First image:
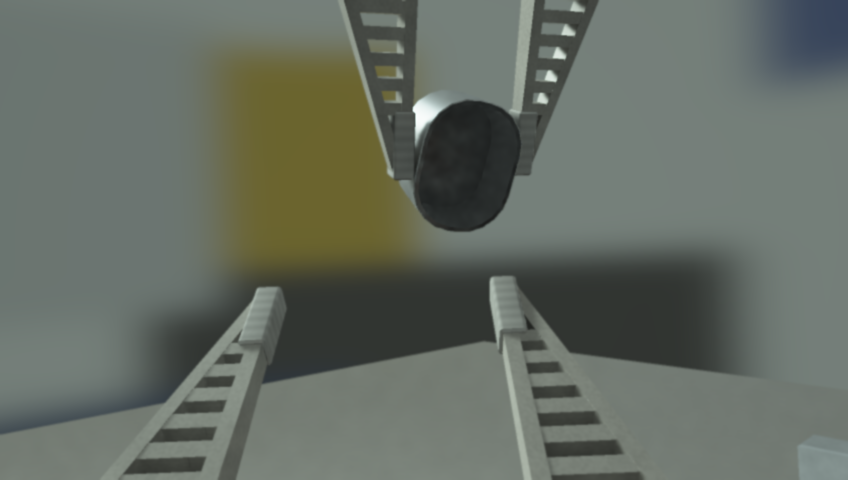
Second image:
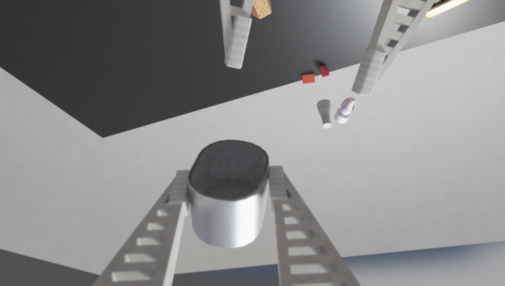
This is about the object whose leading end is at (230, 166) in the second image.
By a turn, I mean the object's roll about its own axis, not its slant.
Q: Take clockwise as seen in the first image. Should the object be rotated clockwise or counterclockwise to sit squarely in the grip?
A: Counterclockwise
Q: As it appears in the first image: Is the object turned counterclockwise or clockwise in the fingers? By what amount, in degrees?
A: Clockwise, 11°
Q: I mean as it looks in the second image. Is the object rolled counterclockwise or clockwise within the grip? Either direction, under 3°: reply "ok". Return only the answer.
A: Clockwise
